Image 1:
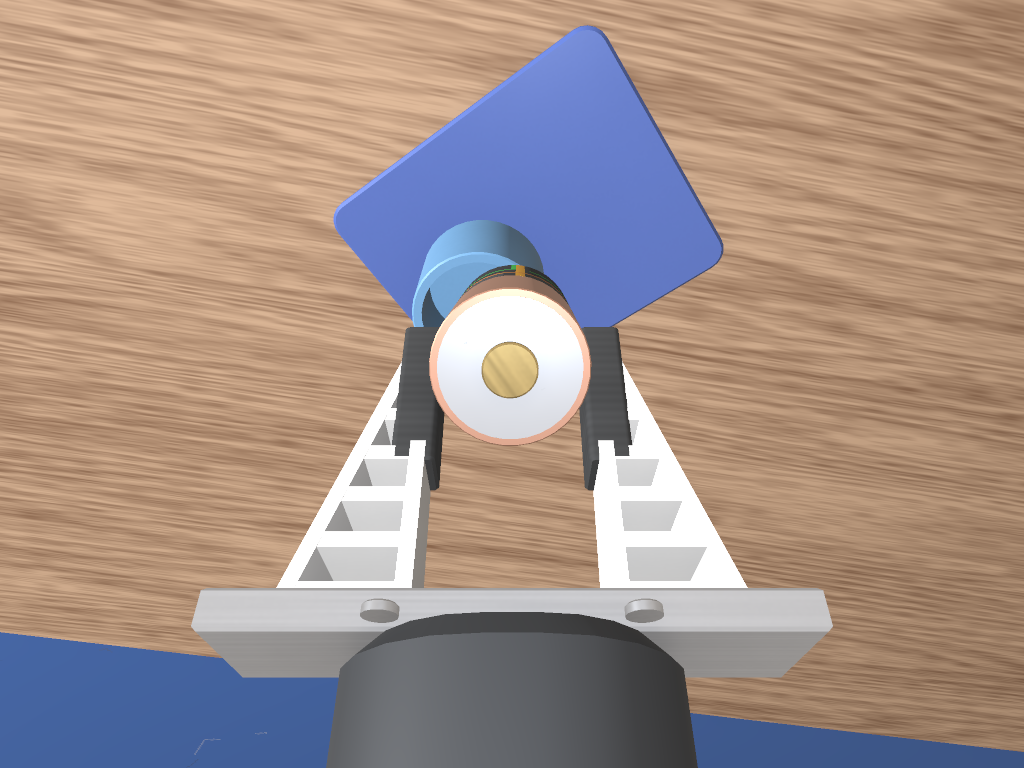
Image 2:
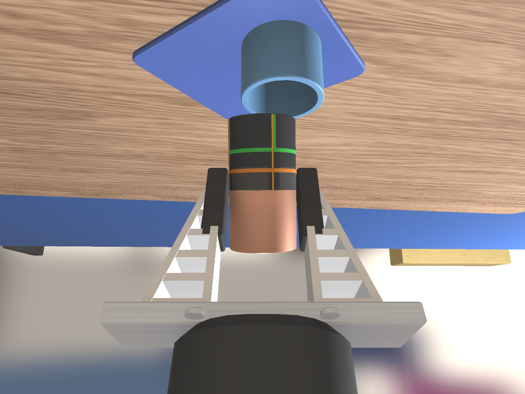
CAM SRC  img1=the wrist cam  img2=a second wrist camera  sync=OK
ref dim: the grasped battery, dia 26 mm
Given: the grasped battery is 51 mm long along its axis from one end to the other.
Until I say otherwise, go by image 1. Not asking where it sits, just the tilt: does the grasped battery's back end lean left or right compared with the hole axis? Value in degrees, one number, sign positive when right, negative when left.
-1
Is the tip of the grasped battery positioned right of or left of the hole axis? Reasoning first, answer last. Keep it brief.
Leading end at (513, 322), hole at (479, 317)
Gap along the axis ≈ 7.0 mm
Pushed straight in, it lands at (513, 309)
Its miss has a component of 33.4 px right
Scale that way ≈ 4.23 px/mm
Offset = 33.4 / 4.23 = 7.9 mm
Answer: right
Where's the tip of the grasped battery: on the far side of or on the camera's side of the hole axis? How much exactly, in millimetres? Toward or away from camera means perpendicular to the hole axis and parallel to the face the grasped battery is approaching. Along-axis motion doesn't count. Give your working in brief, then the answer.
Image 1: leading end at (513, 322), hole at (479, 317)
Image 2: leading end at (261, 119), hole at (282, 100)
Let g be the gap along the axis, d the offset away from image 1's camera, and s the offset to the right in image 1
s ≈ 7.9 mm
In image 1 it looks 0.4 mm out along the axis: 0.43 g + 0.9 d - 0.05 s = 0.4
In image 2 it looks 6.7 mm out along the axis: 0.86 g - 0.51 d - 0.07 s = 6.7
Solving: g = 7.0 mm, d = -2.5 mm
Answer: camera's side, 2.5 mm
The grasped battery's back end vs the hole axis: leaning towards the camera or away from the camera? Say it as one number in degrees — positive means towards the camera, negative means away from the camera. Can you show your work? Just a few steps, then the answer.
Leading end at (513, 322)
50 mm back along its center line: (510, 369)
If it were straight, that would be at (512, 453)
The difference has a component of 76.2 px towards the camera
At about 5.13 px/mm, that's 76.2 / 5.13 = 14.9 mm
Its back end leans asin(14.9 / 50) = 17° that way, so its leading end points away from the camera
Answer: 17
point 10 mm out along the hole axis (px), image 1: (477, 336)
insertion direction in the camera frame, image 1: [0.01, -0.51, 0.86]
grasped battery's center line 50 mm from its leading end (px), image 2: (263, 248)
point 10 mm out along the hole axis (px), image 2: (282, 124)
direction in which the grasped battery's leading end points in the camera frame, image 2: [-0.01, -1.00, -0.02]
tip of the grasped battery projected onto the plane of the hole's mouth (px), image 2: (261, 103)
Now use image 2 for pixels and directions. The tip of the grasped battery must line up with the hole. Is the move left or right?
right
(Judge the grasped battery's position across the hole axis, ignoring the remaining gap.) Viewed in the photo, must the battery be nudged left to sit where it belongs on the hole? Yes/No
No
